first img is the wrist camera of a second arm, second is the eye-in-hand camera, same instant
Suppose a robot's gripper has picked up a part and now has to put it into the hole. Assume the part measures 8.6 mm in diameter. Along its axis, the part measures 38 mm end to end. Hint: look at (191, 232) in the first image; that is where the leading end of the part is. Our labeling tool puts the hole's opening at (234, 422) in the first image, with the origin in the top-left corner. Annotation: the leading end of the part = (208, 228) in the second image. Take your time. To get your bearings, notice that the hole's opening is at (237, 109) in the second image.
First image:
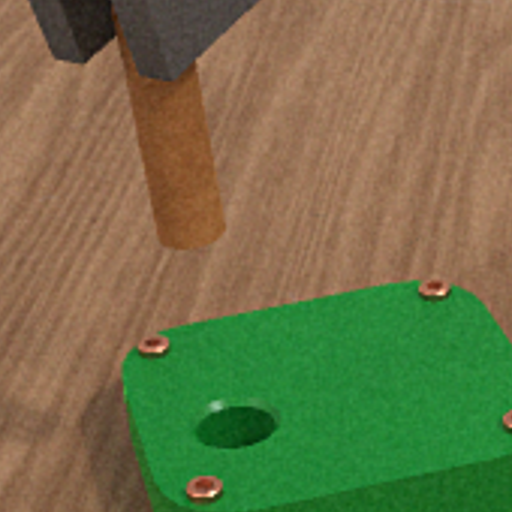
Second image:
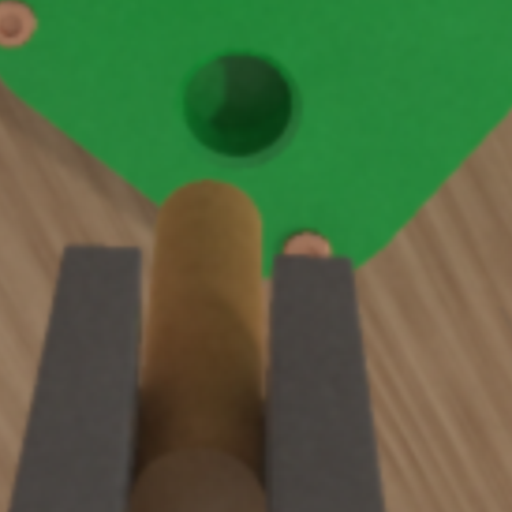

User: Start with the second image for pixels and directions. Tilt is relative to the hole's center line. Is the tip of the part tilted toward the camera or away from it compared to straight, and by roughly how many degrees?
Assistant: Toward the camera, 2°

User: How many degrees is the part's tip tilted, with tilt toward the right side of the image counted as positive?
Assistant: 2°

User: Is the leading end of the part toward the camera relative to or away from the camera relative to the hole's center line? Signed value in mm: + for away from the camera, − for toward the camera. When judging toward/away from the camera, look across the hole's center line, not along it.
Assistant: -0.4
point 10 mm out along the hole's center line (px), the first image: (226, 356)
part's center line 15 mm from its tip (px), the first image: (170, 122)
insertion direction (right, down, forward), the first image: [0.10, 0.86, 0.49]
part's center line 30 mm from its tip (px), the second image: (200, 433)
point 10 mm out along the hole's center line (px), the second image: (241, 150)
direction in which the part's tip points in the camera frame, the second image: [0.05, -0.26, 0.96]
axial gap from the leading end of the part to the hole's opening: 26.9 mm
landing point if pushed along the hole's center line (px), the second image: (203, 107)
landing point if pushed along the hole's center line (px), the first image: (216, 414)
